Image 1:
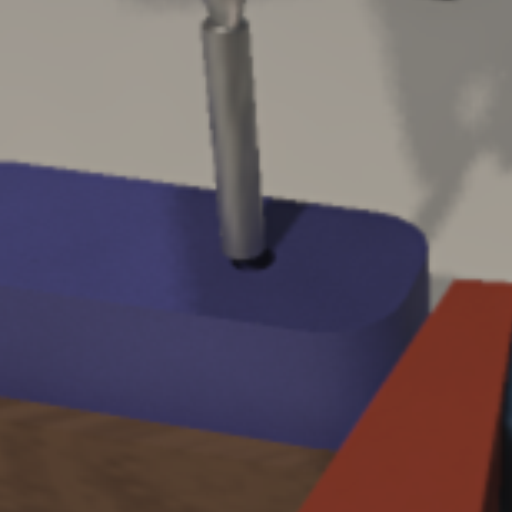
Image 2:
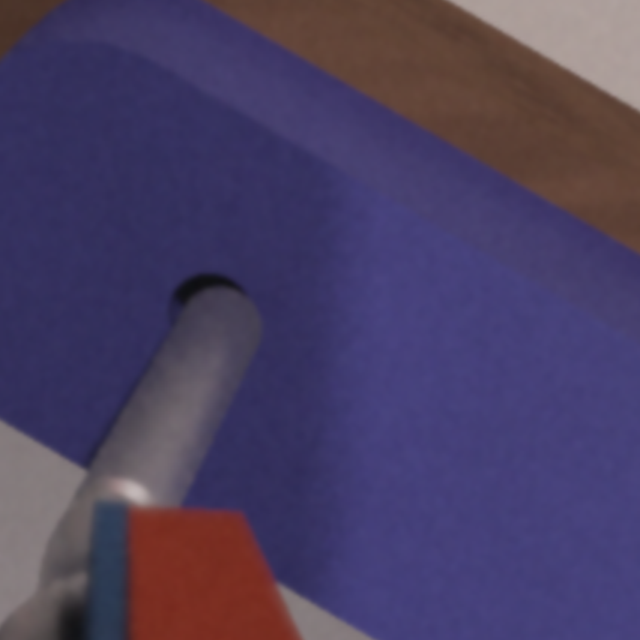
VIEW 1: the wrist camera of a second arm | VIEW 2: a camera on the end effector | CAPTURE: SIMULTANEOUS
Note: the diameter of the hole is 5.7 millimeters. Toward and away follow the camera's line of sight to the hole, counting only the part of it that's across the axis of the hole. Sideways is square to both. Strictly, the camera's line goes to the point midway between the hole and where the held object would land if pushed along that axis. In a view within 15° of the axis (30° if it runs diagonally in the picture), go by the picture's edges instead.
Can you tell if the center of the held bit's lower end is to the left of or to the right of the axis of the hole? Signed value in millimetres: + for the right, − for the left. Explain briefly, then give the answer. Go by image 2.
Leading end at [222, 323], hole at [209, 313]
Gap along the axis ≈ 1.2 mm
Pushed straight in, it lands at [225, 317]
Its miss has a component of 15.9 px to the right
Scale that way ≈ 14.99 px/mm
Offset = 15.9 / 14.99 = 1.1 mm
Final answer: 1.1
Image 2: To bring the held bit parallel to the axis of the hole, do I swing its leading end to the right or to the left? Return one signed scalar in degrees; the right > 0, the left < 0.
-1
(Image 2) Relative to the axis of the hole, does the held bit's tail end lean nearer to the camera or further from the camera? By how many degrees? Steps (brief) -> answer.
Leading end at [222, 323]
30 mm back along its center line: [118, 518]
If it were straight, that would be at [137, 510]
The difference has a component of 15.4 px further from the camera
At about 16.31 px/mm, that's 15.4 / 16.31 = 0.9 mm
Its tail end leans asin(0.9 / 30) = 2° that way, so its leading end points nearer to the camera
Final answer: further, 2 degrees
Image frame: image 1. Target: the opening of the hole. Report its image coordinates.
[253, 258]
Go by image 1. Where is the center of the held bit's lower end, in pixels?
[243, 251]
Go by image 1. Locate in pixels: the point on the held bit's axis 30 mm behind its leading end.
[225, 29]
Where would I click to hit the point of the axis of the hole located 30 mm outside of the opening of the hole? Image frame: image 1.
[227, 41]
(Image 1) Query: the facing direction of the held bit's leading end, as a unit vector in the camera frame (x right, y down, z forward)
[-0.06, 0.83, 0.55]
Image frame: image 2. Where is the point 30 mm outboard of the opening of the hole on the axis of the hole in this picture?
[122, 497]
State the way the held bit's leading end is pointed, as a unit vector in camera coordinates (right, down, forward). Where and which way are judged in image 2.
[0.29, -0.42, 0.86]
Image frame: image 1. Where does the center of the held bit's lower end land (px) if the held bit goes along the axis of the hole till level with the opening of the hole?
[244, 259]
